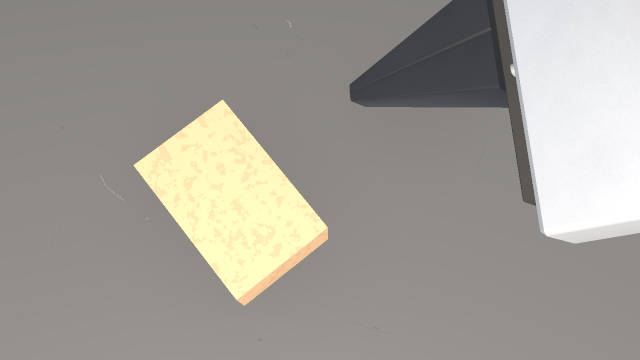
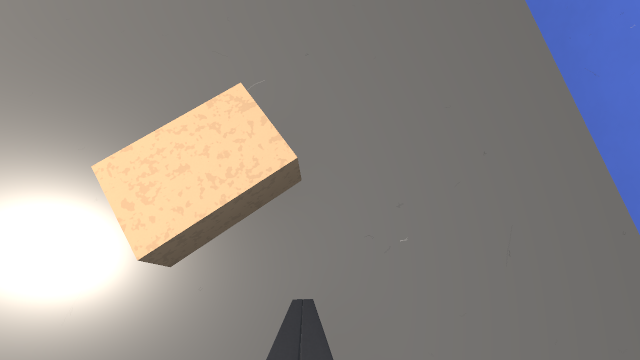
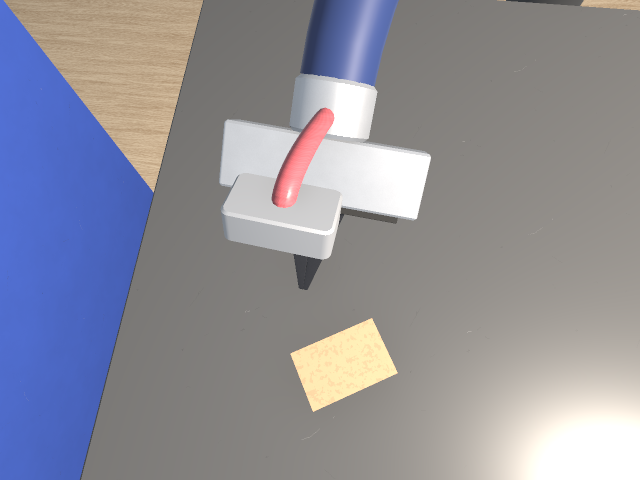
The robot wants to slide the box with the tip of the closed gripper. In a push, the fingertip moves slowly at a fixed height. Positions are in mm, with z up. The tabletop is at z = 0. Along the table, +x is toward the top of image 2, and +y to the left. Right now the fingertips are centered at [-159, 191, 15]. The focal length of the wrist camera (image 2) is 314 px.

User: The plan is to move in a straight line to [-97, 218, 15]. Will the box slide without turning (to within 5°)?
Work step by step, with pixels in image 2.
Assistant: The push goes from [303, 306] to [248, 161].
In image 2, it goes mostly up.
The center of mass is at [205, 174].
The push's line passes right of the center of mass.
Pushing up, right of the center of mass, turns it counterclockwise.
Answer: No

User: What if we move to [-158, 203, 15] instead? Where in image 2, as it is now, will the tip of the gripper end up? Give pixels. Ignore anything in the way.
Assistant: [273, 302]

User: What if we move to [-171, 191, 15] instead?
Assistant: [303, 338]
